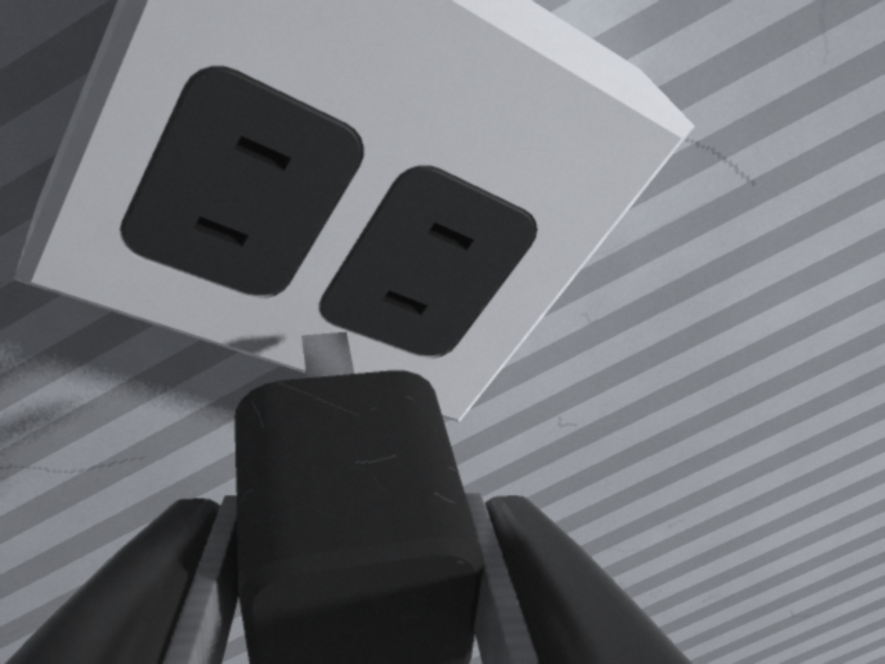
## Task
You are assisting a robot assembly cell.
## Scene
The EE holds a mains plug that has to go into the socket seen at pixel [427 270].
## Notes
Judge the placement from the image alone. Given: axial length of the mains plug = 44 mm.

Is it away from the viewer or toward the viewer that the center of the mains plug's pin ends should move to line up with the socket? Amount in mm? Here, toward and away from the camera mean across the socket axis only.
toward, 9.6 mm
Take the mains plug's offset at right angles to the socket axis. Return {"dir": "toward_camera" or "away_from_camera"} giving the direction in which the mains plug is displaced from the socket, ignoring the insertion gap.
{"dir": "away_from_camera"}
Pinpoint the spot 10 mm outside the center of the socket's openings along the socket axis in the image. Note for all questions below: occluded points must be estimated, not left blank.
(441, 312)
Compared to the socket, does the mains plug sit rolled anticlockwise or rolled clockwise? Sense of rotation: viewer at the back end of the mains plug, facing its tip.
anticlockwise
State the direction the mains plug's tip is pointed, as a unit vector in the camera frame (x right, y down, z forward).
[-0.20, -0.62, 0.76]
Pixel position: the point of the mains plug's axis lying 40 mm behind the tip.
(361, 606)
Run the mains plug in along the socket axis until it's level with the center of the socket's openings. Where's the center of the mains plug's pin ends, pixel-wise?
(322, 347)
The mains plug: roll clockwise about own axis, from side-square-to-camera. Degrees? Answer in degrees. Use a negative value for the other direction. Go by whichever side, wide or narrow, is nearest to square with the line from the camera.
5
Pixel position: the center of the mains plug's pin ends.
(325, 369)
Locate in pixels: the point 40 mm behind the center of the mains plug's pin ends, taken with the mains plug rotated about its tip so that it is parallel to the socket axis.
(359, 606)
